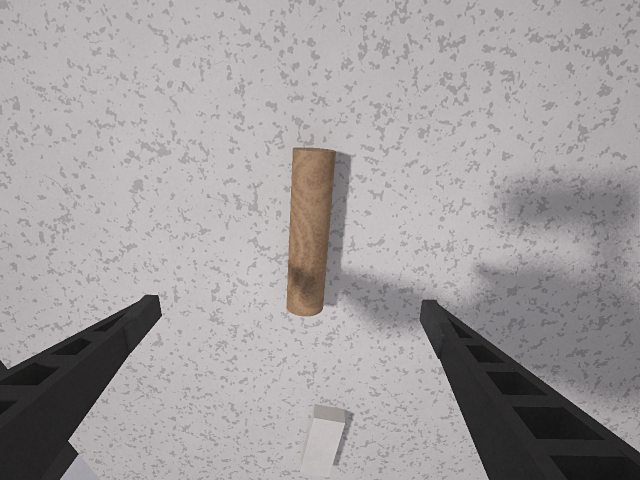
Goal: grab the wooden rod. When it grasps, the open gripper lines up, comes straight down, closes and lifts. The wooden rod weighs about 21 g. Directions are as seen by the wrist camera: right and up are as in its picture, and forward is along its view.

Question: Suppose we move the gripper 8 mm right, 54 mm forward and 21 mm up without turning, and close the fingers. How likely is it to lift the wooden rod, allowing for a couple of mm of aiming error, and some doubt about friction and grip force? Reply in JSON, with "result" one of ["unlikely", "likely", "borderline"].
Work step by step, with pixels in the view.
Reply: Open fingertips: (227, 242) and (404, 245)
Their height above the table: 27 mm
Way in: clear.
Between the pads: nothing. They close 5 mm short of it.
Answer: {"result": "unlikely"}
